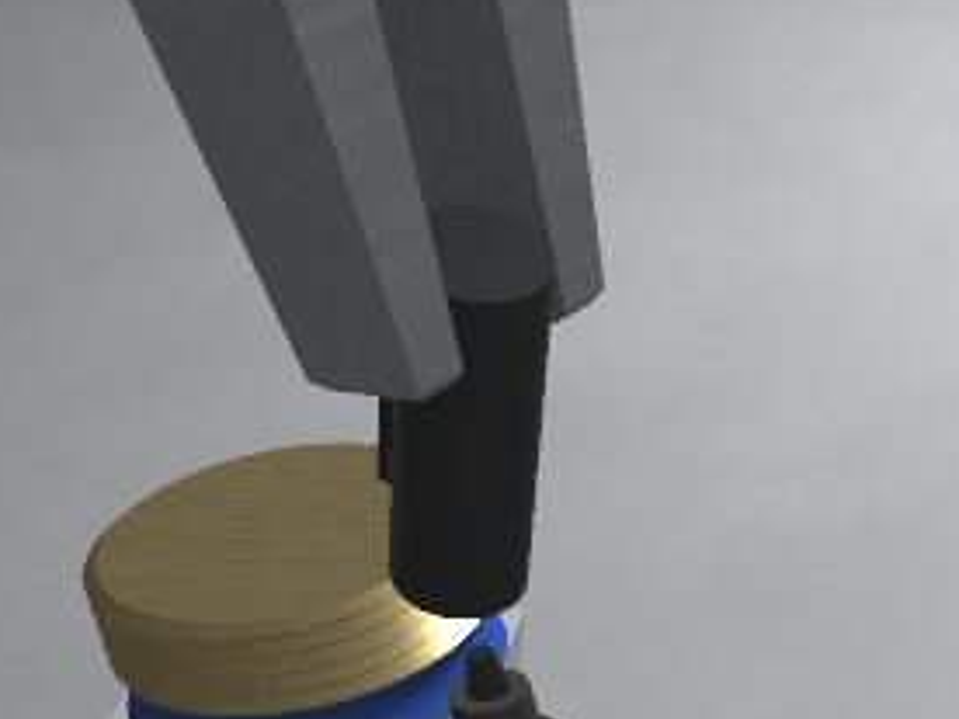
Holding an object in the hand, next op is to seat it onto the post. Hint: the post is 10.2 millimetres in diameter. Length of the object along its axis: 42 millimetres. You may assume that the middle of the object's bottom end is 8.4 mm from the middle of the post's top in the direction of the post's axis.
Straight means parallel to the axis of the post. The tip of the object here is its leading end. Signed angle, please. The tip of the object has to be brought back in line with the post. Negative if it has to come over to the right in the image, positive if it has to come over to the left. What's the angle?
-12°
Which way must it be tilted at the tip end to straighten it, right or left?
right
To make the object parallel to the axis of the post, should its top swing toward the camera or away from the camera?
Away
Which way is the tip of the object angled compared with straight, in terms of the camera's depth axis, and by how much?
Away from the camera, 17°
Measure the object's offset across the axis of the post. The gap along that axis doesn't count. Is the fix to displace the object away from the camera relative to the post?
No
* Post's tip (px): [480, 652]
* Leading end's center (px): [458, 573]
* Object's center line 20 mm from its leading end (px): [467, 432]
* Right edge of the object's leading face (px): [527, 570]
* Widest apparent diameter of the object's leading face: 140 px
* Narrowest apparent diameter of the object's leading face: 95 px
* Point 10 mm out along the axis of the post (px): [461, 572]
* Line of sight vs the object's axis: 47°
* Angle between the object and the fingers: 27°
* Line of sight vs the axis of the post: 60°
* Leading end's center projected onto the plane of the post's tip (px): [474, 639]
